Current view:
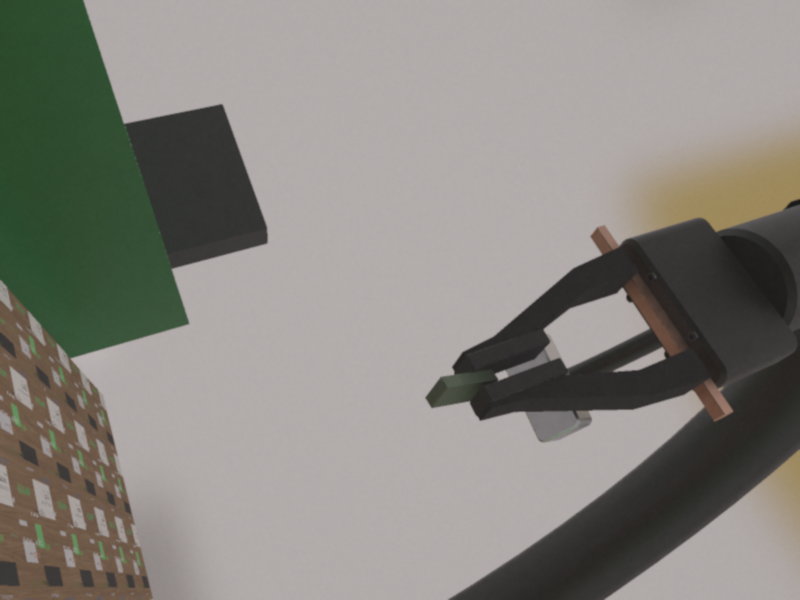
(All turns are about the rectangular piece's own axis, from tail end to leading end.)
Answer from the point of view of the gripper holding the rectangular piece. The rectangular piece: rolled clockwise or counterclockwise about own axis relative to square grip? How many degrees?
Clockwise, 10°
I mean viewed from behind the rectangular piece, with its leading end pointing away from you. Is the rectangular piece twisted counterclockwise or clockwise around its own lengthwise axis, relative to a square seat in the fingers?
Clockwise
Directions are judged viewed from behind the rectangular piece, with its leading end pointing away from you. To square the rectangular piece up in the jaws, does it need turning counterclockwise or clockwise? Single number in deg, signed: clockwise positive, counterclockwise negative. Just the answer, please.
-10
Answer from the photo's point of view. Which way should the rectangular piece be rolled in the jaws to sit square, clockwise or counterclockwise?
Clockwise
